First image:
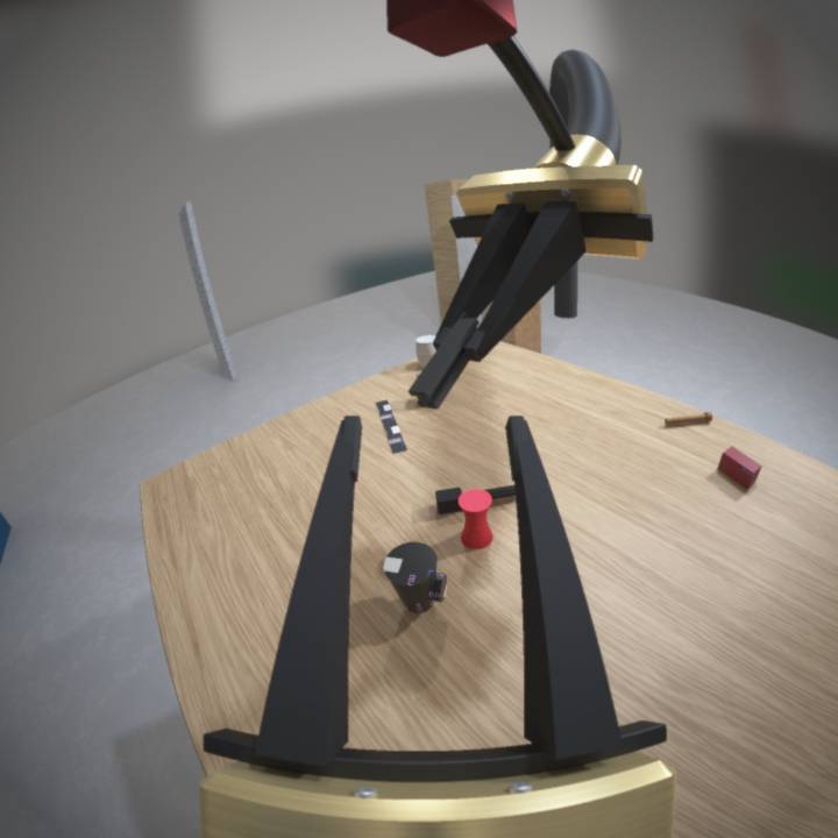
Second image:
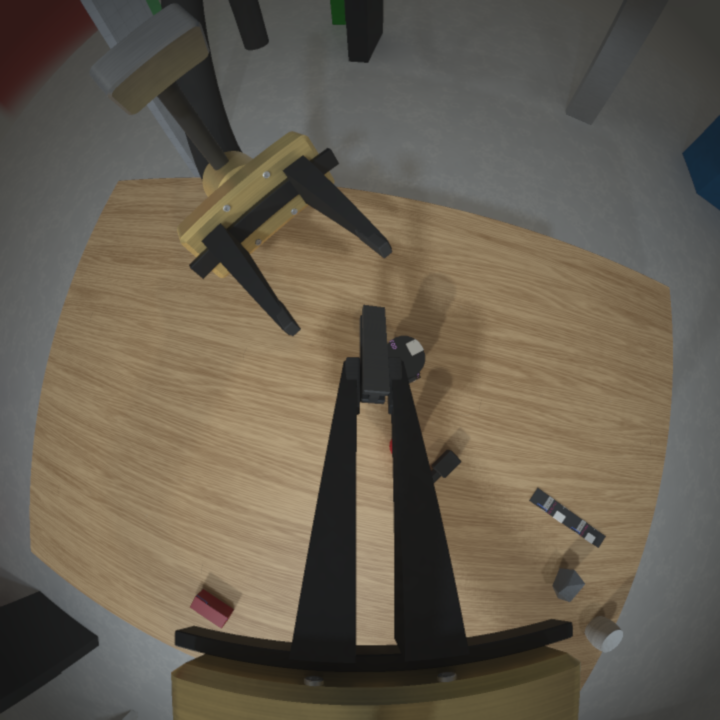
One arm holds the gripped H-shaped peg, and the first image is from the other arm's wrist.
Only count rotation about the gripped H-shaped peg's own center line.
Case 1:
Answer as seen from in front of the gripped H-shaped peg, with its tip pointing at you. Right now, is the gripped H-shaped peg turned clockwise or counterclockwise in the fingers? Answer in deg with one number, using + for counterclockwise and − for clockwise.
10
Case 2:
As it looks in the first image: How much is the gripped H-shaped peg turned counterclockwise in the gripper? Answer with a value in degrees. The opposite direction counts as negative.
10
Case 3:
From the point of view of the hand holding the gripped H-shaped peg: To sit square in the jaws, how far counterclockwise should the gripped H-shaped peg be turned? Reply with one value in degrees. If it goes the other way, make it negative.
10
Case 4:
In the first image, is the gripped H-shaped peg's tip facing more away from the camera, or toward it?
toward
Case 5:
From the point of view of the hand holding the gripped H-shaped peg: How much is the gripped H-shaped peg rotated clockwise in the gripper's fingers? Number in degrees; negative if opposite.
10
